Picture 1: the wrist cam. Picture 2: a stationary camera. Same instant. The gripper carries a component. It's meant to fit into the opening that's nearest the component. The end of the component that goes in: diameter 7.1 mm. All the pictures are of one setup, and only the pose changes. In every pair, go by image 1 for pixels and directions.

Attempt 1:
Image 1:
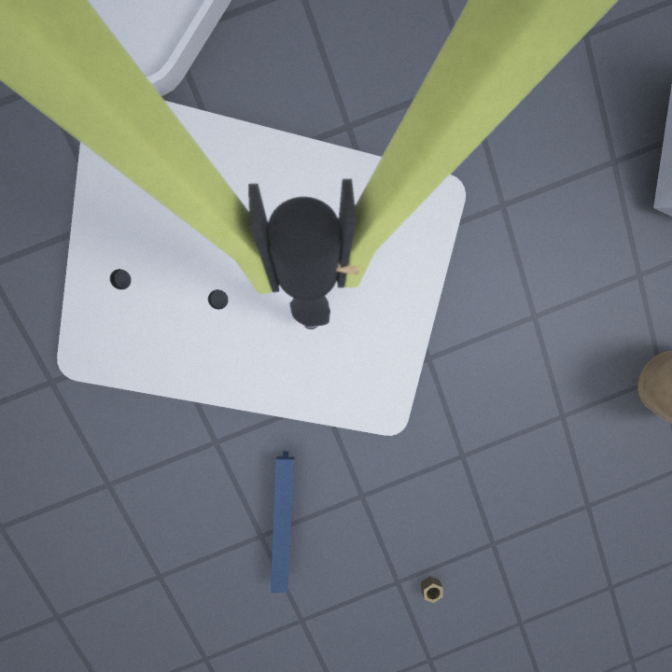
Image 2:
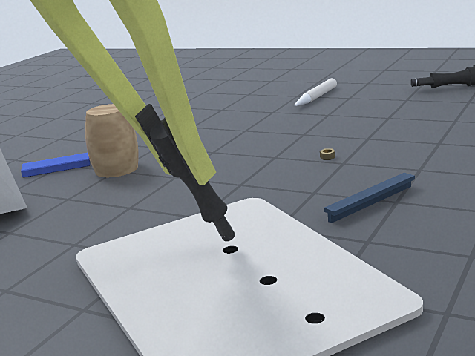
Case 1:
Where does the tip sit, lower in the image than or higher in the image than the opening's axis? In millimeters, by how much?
0.1 mm lower
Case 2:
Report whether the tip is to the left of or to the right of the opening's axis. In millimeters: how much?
0.1 mm right
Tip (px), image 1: (311, 321)
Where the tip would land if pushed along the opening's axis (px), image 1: (310, 318)

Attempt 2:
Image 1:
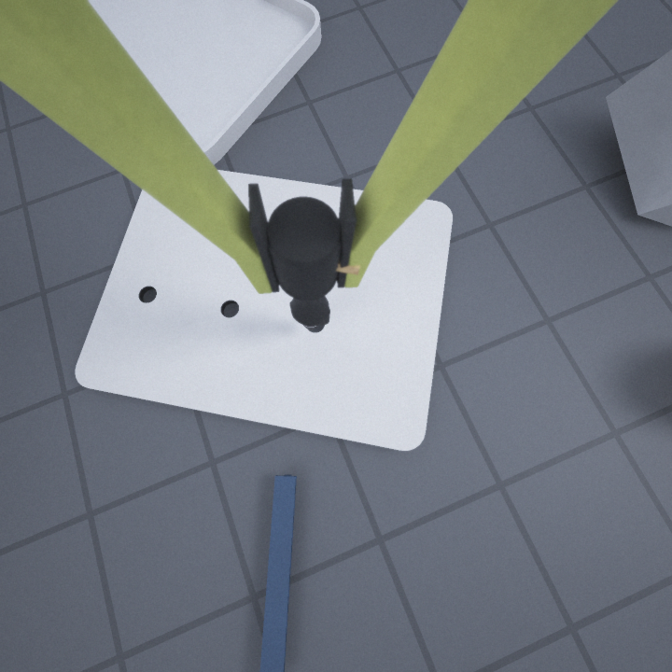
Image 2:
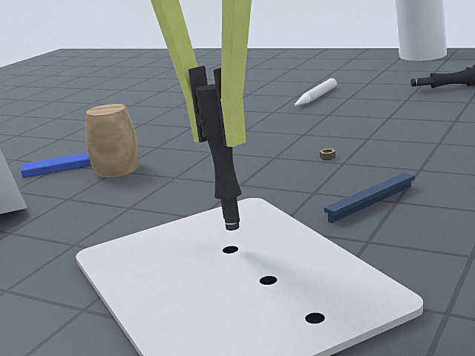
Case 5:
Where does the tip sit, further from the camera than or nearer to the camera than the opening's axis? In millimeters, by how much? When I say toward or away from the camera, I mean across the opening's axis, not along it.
2.3 mm nearer
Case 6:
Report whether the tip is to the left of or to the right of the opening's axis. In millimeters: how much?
1.4 mm left
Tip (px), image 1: (311, 321)
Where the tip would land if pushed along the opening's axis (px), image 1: (313, 329)

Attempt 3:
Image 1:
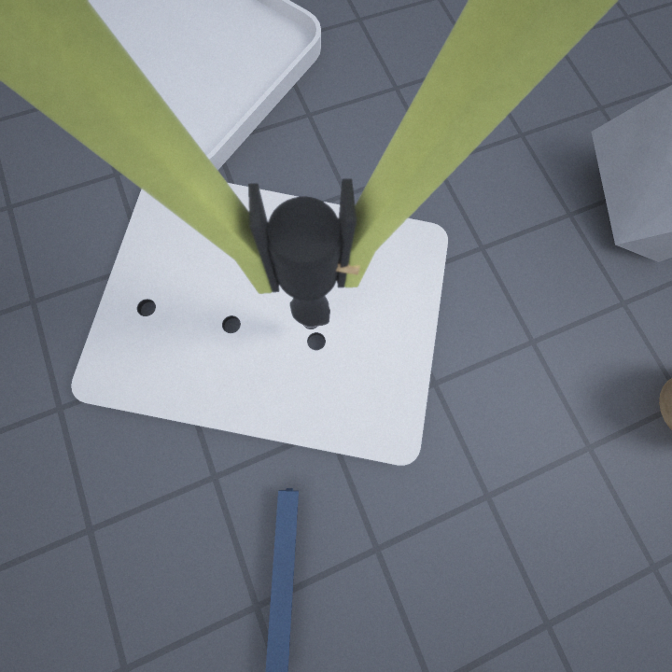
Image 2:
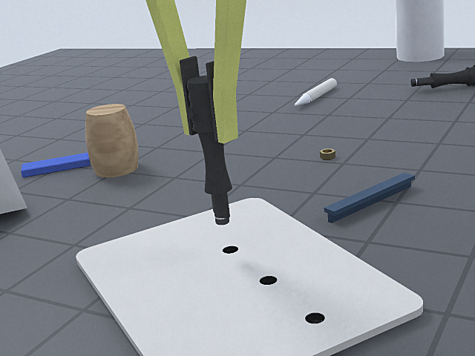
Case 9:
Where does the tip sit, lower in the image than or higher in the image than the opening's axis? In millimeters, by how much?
4.2 mm higher
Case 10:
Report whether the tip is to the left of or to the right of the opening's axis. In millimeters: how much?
2.1 mm left
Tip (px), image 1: (311, 321)
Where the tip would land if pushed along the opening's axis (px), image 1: (311, 332)

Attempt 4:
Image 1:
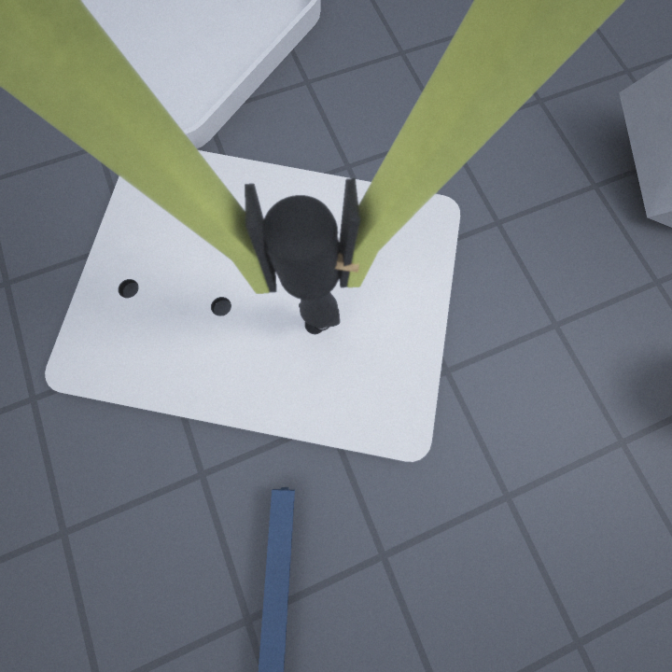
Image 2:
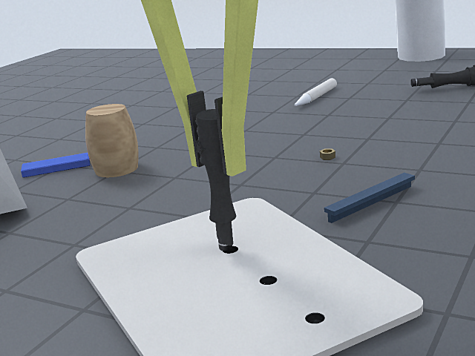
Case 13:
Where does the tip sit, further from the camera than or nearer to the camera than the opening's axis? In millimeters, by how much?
0.4 mm further
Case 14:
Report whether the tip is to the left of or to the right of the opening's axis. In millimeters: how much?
3.1 mm right
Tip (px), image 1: (322, 322)
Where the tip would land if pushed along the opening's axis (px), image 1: (322, 322)
